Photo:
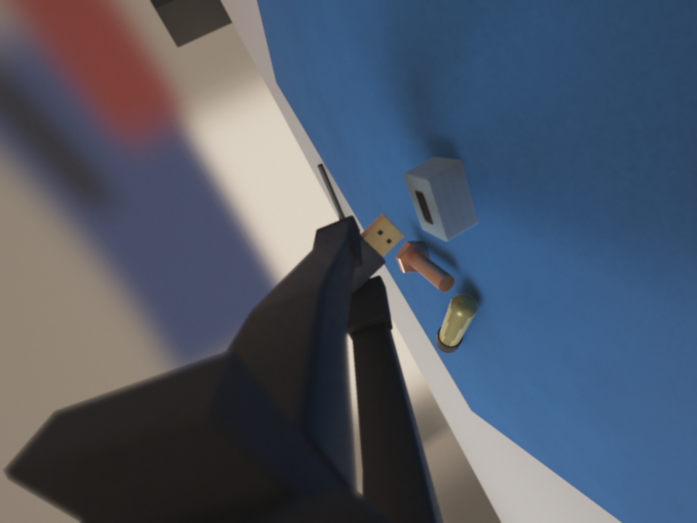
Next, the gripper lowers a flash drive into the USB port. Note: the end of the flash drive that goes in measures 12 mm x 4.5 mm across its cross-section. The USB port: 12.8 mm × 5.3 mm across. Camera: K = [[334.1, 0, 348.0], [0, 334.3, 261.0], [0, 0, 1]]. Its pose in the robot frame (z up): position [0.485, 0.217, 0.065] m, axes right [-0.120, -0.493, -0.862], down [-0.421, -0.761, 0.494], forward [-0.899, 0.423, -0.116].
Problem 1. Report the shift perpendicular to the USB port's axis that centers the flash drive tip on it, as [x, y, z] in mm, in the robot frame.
[2.0, -1.2, 0.0]

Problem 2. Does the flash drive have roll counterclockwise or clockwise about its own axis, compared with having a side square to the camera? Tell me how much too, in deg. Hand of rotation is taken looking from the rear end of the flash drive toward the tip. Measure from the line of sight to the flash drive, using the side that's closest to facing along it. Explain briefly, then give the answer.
Across its tip, its midline runs from [383, 214] to [402, 234]
Square to the camera, that would run from [382, 213] to [404, 235]
So it's rolled about 27° clockwise
=> Clockwise, 27°

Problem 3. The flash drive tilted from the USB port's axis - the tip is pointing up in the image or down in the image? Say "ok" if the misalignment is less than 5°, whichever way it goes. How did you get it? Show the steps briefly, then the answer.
Tip at [393, 224]
10 mm back along its center line: [375, 242]
If it were straight, that would be at [371, 237]
The difference has a component of 6.5 px down in the image
At about 2.58 px/mm, that's 6.5 / 2.58 = 2.5 mm
Its rear end leans asin(2.5 / 10) = 14° that way, so its tip points up in the image
=> Up

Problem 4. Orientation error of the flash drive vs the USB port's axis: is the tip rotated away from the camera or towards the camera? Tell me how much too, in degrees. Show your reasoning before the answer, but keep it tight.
Tip at [393, 224]
10 mm back along its center line: [375, 242]
If it were straight, that would be at [371, 237]
The difference has a component of 1.4 px away from the camera
At about 0.55 px/mm, that's 1.4 / 0.55 = 2.5 mm
Its rear end leans asin(2.5 / 10) = 14° that way, so its tip points towards the camera
=> Towards, 14°

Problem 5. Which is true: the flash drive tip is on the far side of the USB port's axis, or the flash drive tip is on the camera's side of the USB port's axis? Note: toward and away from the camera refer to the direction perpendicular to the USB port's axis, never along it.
Far side

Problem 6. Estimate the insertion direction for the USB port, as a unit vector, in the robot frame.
[0.00, 0.00, -1.00]

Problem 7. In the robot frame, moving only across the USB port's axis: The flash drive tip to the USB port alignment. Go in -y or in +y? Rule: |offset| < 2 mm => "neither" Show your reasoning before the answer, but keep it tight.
Move down in the image ≈ 0.1 mm, along [-0.45, -0.89, 0.00]
Move away from the camera ≈ -2.3 mm, along [-0.89, 0.45, 0.00]
y: 0.1 × -0.89 + -2.3 × 0.45 = -1.1 mm
=> neither

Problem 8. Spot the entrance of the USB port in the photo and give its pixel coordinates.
[424, 207]

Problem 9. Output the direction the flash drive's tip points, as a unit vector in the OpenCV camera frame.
[0.71, -0.69, -0.16]

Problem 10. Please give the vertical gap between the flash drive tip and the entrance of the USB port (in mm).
13.1 mm

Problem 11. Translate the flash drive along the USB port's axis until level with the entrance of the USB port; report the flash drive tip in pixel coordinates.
[422, 208]

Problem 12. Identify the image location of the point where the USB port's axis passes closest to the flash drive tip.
[395, 223]

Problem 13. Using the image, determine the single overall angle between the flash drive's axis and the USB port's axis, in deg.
21°
